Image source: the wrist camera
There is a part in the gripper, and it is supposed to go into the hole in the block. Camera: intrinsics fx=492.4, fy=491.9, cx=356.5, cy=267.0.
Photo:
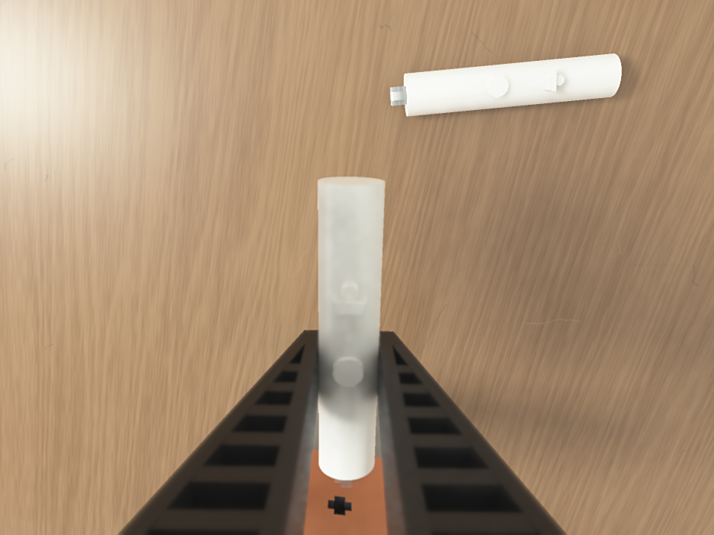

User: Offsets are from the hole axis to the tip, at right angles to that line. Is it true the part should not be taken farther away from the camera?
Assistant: Yes
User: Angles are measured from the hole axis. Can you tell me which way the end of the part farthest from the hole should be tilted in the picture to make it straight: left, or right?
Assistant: Right
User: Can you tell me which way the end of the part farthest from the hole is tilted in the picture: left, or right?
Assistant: Left
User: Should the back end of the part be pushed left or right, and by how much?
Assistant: Right, 8°
